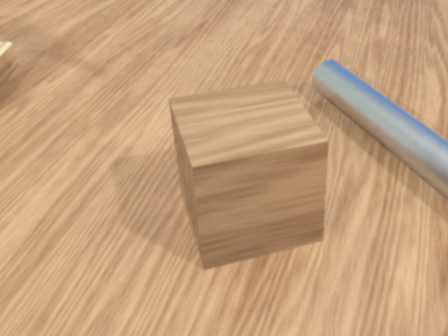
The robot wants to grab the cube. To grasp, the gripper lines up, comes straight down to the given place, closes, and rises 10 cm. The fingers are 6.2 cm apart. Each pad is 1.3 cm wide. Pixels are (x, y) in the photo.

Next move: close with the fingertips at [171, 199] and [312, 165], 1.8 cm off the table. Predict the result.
It's held firmly, and lifts cleanly.
